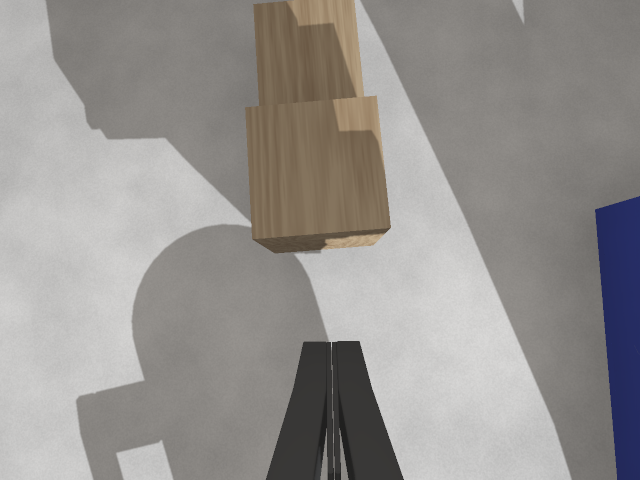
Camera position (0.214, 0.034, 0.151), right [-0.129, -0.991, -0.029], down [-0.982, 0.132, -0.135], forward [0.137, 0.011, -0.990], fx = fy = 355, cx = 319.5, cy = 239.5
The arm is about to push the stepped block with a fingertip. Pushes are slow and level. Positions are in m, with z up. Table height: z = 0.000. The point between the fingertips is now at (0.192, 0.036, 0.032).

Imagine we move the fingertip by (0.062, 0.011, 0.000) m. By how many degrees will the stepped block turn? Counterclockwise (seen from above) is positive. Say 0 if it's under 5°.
-10
